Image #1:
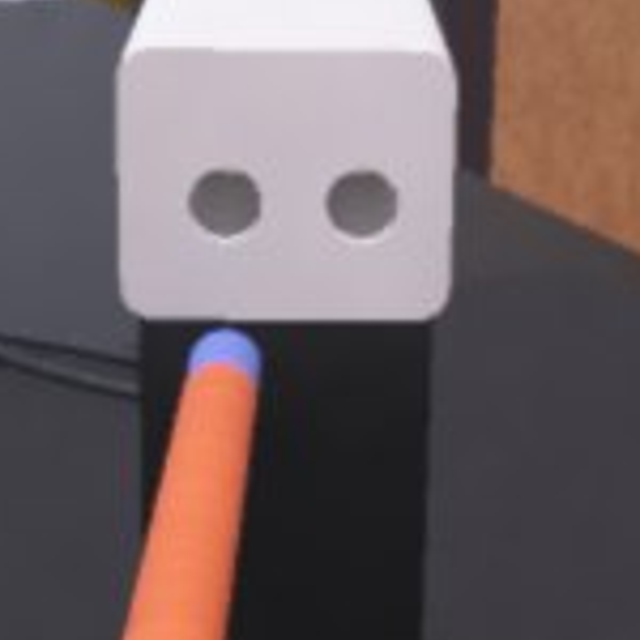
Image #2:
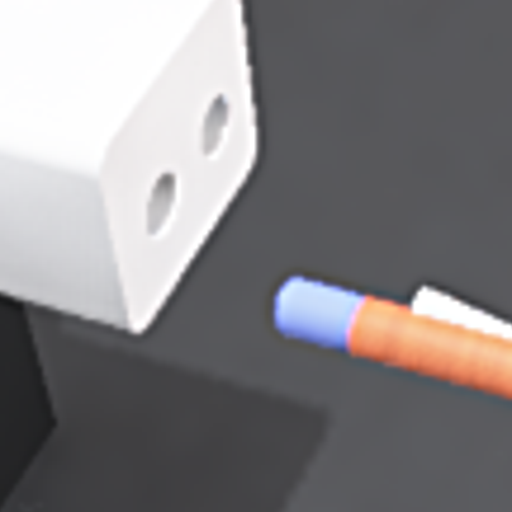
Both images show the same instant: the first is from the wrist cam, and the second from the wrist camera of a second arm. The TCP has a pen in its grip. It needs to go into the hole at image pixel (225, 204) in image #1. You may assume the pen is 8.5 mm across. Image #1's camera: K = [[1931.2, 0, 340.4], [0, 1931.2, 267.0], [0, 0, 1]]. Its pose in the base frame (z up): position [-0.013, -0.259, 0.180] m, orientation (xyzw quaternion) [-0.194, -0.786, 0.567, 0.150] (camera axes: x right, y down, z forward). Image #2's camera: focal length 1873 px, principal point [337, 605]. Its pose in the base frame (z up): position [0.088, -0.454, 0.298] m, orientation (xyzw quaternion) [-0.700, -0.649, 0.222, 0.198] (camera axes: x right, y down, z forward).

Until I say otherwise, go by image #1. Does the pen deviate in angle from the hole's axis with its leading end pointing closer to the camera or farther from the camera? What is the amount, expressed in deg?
Farther, 2°
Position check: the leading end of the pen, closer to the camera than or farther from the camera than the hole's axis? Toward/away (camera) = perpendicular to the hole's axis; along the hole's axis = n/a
Farther
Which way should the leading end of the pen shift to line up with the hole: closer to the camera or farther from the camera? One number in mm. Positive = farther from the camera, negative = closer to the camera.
-14.8
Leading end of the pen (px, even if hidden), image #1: [226, 361]
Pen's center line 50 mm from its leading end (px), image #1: [195, 525]
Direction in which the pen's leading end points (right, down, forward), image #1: [0.00, -0.28, 0.96]
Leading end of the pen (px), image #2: [284, 304]
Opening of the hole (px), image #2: [162, 204]
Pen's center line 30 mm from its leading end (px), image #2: [470, 356]
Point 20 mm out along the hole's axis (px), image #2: [288, 238]
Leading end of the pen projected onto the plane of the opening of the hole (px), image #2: [177, 274]
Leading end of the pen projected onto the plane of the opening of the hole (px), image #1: [230, 312]
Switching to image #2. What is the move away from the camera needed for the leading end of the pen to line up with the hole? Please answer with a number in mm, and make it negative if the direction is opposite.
-11.7
